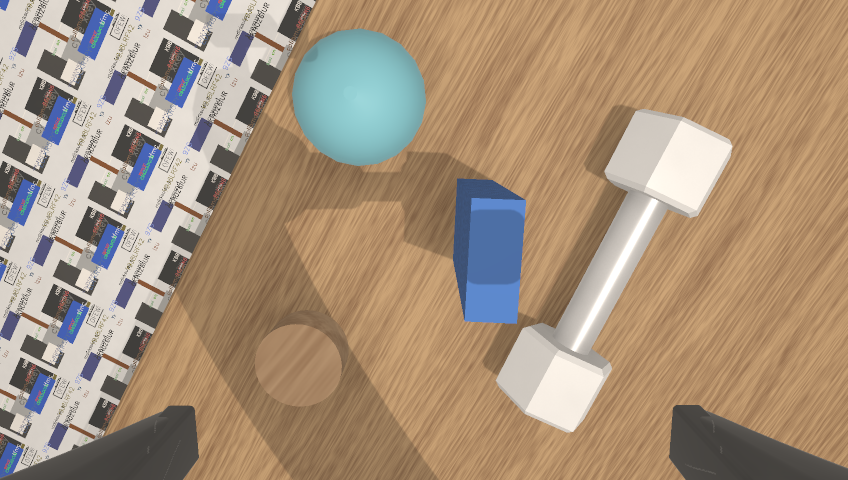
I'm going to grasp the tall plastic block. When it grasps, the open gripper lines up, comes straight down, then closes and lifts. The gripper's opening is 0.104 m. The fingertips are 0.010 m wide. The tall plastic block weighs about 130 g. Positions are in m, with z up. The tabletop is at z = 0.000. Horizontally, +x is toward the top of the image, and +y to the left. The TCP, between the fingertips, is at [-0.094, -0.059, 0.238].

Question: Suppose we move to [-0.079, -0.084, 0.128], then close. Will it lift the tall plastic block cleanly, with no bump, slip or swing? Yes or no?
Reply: No
